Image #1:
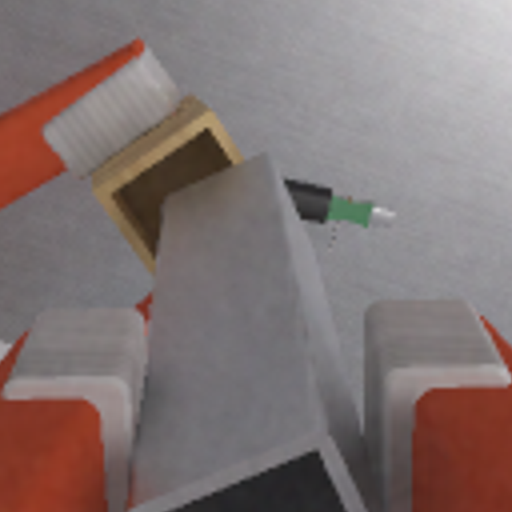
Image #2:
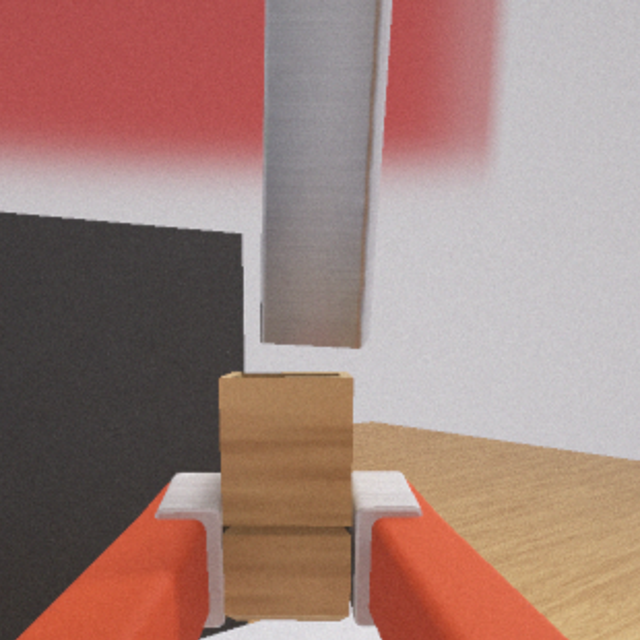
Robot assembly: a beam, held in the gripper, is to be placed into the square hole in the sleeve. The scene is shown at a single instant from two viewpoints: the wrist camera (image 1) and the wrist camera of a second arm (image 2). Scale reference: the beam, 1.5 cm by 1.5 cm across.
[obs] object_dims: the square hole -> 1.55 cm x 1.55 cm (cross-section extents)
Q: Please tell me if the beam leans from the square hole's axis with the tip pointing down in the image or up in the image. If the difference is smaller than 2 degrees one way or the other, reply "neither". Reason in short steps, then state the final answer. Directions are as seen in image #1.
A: Tip at (239, 227)
50 mm back along its center line: (251, 366)
If it were straight, that would be at (299, 311)
The difference has a component of 54.4 px down in the image
At about 10.51 px/mm, that's 54.4 / 10.51 = 5.2 mm
Its rear end leans asin(5.2 / 50) = 6° that way, so its tip points up in the image
Answer: Up
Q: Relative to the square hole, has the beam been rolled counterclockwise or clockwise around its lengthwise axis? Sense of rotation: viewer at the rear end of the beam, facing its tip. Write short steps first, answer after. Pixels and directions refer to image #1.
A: Across its tip, its midline runs from (185, 250) to (293, 203)
Matched to the square hole, that would run from (190, 258) to (288, 195)
So it's rolled about 9° clockwise
Answer: Clockwise
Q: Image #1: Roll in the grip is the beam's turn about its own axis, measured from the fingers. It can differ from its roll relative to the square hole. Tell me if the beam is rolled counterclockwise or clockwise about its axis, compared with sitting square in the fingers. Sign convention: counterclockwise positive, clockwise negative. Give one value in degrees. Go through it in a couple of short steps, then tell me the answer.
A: Across its tip, its midline runs from (185, 250) to (293, 203)
Square in the fingers, that would run from (180, 229) to (297, 224)
So it's rolled about 23° counterclockwise
Answer: 23
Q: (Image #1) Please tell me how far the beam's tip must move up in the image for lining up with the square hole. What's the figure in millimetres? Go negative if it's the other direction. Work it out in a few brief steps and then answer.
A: Tip at (239, 227), square hole at (192, 209)
Gap along the axis ≈ 5.1 mm
Pushed straight in, it lands at (234, 220)
Its miss has a component of 11.7 px down in the image
Scale that way ≈ 7.61 px/mm
Offset = 11.7 / 7.61 = 1.5 mm
Answer: 1.5
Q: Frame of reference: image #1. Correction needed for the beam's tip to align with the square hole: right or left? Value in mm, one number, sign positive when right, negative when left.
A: -5.5
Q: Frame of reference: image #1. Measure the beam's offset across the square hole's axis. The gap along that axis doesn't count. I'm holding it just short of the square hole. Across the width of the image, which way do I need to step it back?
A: To the left.
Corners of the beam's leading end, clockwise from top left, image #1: (160, 198), (269, 149), (316, 254), (210, 301)
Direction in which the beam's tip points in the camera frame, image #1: [-0.02, -0.34, 0.94]
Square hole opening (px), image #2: (288, 374)
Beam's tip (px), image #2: (317, 339)
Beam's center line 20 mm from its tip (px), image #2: (323, 198)
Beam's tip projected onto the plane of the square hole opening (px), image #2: (317, 373)
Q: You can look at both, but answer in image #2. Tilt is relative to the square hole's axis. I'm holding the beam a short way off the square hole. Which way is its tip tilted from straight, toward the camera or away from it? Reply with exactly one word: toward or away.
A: away
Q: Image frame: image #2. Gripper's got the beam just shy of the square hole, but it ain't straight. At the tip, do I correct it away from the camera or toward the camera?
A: Toward
